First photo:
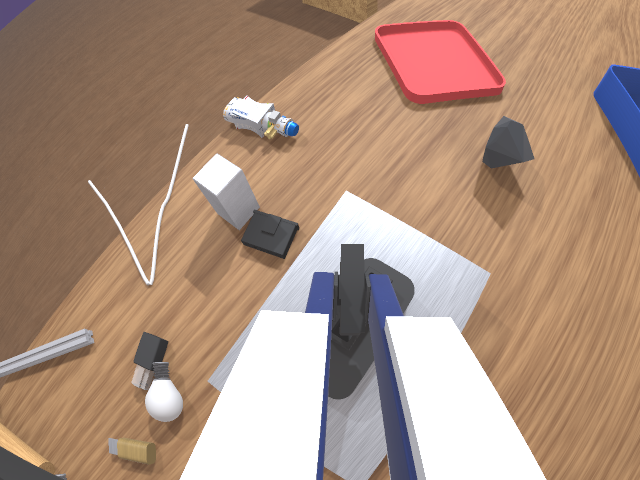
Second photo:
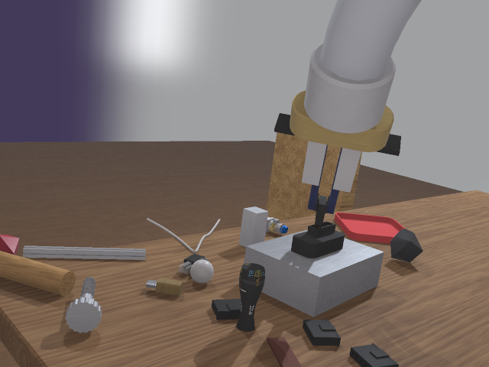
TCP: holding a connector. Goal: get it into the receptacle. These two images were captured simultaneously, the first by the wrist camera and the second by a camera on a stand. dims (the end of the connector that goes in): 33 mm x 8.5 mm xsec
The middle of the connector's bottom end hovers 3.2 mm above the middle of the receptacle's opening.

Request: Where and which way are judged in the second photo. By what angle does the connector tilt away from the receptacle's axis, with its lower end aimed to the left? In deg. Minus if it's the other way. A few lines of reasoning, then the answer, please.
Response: Lower end at [318, 220]
20 mm back along its center line: [322, 204]
If it were straight, that would be at [321, 204]
The difference has a component of 0.9 px to the right
At about 0.89 px/mm, that's 0.9 / 0.89 = 1.0 mm
Its rear end leans asin(1.0 / 20) = 3° that way, so its lower end points to the left
So: 3
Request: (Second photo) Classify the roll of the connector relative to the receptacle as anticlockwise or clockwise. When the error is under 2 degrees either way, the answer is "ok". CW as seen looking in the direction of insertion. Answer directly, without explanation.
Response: Anticlockwise
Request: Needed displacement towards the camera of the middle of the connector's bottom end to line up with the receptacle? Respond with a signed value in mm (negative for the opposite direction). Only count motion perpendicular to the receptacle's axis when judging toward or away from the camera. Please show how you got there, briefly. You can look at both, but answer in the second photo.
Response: Lower end at [318, 220], receptacle at [322, 225]
Gap along the axis ≈ 3.2 mm
Pushed straight in, it lands at [318, 223]
Its miss has a component of 0.6 px further from the camera
Scale that way ≈ 0.24 px/mm
Offset = 0.6 / 0.24 = 2.5 mm
So: 2.5
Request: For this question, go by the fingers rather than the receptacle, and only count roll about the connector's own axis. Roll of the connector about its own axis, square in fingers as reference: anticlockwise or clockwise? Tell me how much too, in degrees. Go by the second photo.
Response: Anticlockwise, 2 degrees
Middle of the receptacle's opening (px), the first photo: [359, 306]
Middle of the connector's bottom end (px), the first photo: [349, 298]
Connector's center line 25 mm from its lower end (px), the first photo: [352, 287]
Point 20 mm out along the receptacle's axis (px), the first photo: [361, 296]
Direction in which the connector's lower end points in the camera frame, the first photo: [0.03, 0.34, 0.94]
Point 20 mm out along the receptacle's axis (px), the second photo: [325, 208]
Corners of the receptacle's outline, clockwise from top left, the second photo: [310, 226], [326, 221], [333, 224], [317, 228]
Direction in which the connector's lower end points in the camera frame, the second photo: [-0.16, 0.95, 0.28]
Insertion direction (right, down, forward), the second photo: [-0.12, 0.97, 0.22]
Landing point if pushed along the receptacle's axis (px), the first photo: [349, 300]
